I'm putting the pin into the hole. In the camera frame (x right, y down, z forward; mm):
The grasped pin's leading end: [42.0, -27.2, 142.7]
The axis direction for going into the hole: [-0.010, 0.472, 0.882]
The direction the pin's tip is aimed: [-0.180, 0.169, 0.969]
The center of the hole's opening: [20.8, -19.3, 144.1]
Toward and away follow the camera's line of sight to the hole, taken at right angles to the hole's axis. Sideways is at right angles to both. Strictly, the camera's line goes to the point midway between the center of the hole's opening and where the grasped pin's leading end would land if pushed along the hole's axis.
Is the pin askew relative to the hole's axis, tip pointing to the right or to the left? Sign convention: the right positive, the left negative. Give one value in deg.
-15.5
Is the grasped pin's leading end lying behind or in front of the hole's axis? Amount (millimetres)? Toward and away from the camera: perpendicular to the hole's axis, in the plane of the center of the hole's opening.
Behind, 13.3 mm
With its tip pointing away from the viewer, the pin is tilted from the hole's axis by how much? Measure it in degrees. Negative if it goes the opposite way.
+13.8
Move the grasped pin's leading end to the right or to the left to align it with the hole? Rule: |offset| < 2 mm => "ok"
Left
